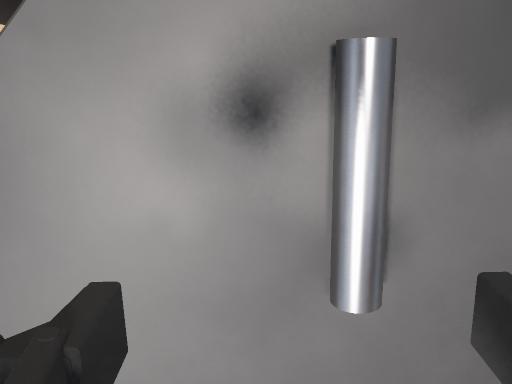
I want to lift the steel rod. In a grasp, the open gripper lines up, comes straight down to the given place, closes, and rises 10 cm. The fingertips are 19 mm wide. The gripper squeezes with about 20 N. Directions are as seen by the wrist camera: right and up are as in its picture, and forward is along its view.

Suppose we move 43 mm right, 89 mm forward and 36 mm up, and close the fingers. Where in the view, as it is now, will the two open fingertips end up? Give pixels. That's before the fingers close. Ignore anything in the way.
[272, 186] and [475, 181]

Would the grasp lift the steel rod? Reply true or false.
false
